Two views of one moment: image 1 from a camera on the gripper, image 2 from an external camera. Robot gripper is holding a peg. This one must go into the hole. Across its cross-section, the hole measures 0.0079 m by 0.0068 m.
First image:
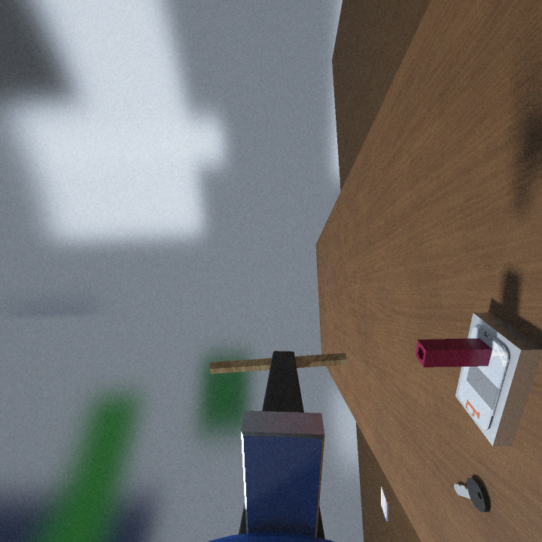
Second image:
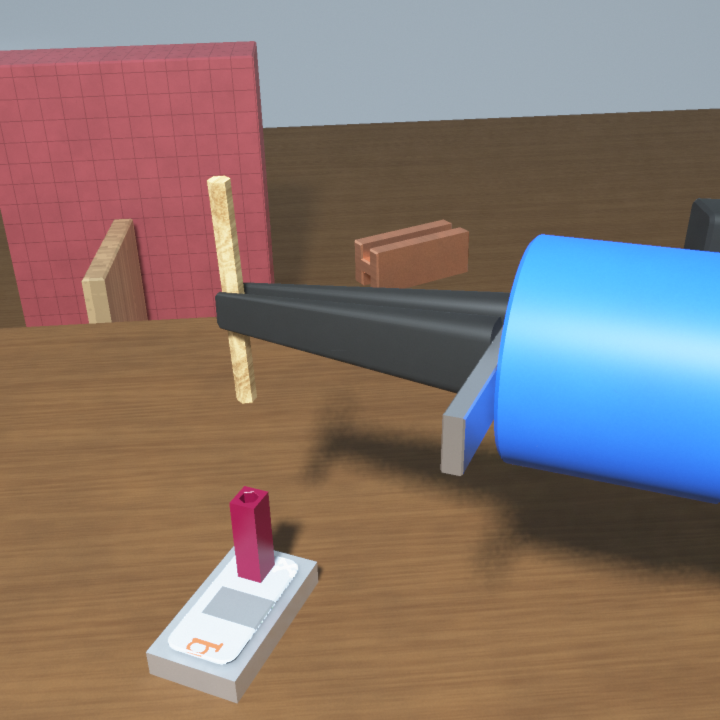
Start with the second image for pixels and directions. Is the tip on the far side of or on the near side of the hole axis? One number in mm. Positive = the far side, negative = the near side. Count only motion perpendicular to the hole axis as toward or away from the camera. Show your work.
The second image: tip at (247, 398), hole at (248, 497)
The first image: tip at (345, 358), hole at (420, 353)
Let g be the gap along the axis, d the offset away from the second image's camera, and s the offset to the right in the second image
s ≈ 3.0 mm
In the second image it looks 36.4 mm out along the axis: 0.81 g + 0.59 d = 36.4
In the first image it looks 2.3 mm across the axis (down is positive): -0.99 d + 0.1 s = 2.3
Solving: g = 46.4 mm, d = -2.0 mm
=> -2.0
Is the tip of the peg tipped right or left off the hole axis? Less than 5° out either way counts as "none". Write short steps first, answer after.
Tip at (247, 398)
50 mm back along its center line: (231, 276)
If it were straight, that would be at (234, 273)
The difference has a component of 4.0 px left
At about 2.92 px/mm, that's 4.0 / 2.92 = 1.4 mm
Its back end leans asin(1.4 / 50) = 2° that way, so its tip points right
=> none
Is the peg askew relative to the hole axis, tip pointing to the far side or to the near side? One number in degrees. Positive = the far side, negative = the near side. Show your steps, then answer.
If it were straight, the peg would be seen about 60° from end-on
It's seen about 57° from end-on
Its back end leans 60 - 57 = 3° to the near side, so its tip points to the far side
=> +3
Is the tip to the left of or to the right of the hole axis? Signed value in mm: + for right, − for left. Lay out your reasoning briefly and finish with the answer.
Tip at (247, 398), hole at (248, 497)
Gap along the axis ≈ 46.4 mm
Pushed straight in, it lands at (256, 499)
Its miss has a component of 7.6 px right
Scale that way ≈ 2.54 px/mm
Offset = 7.6 / 2.54 = 3.0 mm
=> +3.0
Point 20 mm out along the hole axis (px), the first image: (387, 353)
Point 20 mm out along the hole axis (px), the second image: (244, 455)
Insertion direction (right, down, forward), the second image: [0.03, 0.89, 0.46]
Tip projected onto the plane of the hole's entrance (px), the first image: (423, 357)
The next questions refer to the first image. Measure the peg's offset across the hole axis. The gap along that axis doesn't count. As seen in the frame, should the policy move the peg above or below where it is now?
Above
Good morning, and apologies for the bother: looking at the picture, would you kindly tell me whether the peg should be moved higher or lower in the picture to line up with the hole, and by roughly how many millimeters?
Higher, by 2.3 mm
